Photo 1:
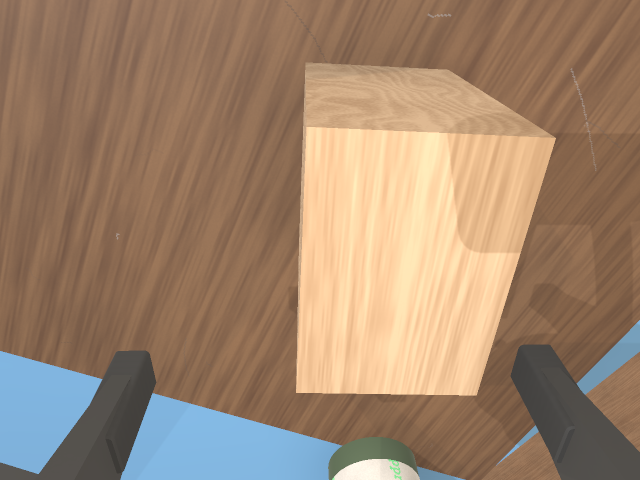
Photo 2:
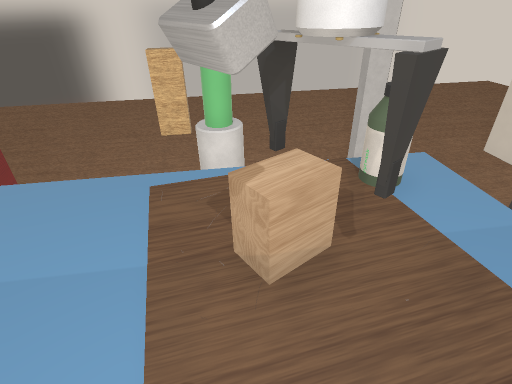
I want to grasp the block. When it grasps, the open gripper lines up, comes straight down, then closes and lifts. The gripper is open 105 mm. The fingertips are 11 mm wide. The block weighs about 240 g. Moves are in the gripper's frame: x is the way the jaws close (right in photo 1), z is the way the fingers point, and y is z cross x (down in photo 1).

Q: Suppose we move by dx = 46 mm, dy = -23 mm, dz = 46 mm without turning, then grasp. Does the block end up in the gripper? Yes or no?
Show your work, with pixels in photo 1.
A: Open fingertips: (310, 223) and (602, 220)
Their height above the table: 42 mm
Way in: a finger hits the block at (298, 320).
Answer: No

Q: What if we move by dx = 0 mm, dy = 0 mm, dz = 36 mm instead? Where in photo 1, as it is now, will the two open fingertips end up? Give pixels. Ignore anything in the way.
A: (182, 293) and (474, 289)
